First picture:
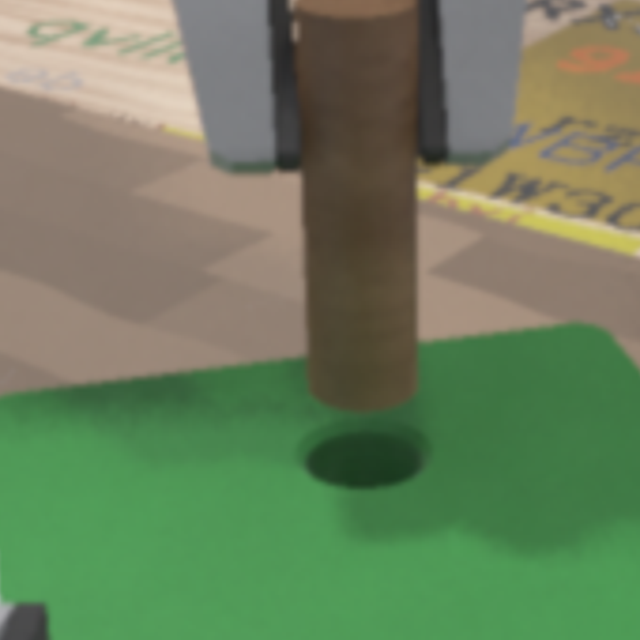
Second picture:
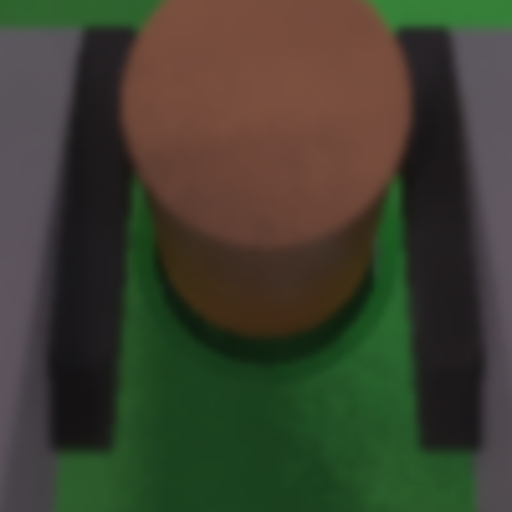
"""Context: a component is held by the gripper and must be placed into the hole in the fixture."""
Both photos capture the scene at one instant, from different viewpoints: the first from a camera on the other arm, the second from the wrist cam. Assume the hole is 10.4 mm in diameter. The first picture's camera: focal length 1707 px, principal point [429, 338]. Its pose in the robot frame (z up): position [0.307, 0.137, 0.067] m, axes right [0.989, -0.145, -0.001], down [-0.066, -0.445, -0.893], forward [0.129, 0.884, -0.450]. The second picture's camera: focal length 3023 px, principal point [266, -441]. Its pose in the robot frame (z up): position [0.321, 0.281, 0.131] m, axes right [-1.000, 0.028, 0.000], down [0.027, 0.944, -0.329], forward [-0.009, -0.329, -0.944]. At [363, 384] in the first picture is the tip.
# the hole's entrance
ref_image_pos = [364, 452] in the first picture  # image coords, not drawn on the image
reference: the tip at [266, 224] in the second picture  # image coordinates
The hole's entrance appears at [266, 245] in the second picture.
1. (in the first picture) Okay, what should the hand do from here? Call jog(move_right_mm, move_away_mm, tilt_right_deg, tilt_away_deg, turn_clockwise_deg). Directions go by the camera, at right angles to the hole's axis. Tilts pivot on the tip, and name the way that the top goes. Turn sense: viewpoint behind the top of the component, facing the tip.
jog(0.0, 0.1, 0, 0, 0)
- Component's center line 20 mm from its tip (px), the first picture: [358, 165]
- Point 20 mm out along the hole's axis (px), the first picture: [359, 242]
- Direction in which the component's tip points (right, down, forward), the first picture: [0.00, 0.89, 0.45]
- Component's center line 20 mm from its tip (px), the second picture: [266, 159]
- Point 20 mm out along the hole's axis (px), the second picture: [266, 187]
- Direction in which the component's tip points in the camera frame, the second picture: [0.00, 0.33, 0.94]
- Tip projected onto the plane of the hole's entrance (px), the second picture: [266, 242]
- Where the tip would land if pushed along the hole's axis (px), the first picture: [364, 453]
